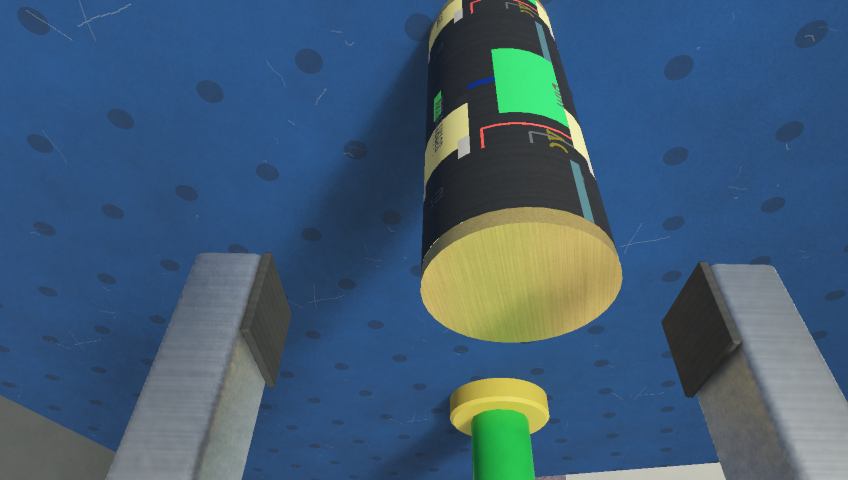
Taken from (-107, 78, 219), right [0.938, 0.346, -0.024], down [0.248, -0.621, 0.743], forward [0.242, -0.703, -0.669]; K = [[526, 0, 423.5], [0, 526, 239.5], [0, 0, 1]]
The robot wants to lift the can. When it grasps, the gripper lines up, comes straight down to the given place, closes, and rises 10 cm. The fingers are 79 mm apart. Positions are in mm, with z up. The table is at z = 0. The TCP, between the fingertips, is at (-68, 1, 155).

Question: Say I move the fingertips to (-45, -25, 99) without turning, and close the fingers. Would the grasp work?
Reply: Yes.

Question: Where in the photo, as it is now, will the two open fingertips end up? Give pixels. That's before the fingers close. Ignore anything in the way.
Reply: (380, 207) and (629, 212)

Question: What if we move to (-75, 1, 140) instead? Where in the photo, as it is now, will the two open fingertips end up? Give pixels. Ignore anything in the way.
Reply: (267, 222) and (632, 229)

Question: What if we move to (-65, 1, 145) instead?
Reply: (308, 249) and (676, 257)

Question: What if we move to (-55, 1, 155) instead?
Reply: (348, 296) and (730, 305)

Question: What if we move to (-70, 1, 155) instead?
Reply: (272, 282) and (669, 291)

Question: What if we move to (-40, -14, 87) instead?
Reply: (406, 161) and (653, 166)

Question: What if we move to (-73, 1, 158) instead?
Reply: (253, 291) and (661, 300)

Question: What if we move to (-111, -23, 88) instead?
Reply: (173, 118) and (437, 123)

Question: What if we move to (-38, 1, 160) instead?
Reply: (422, 333) and (803, 342)
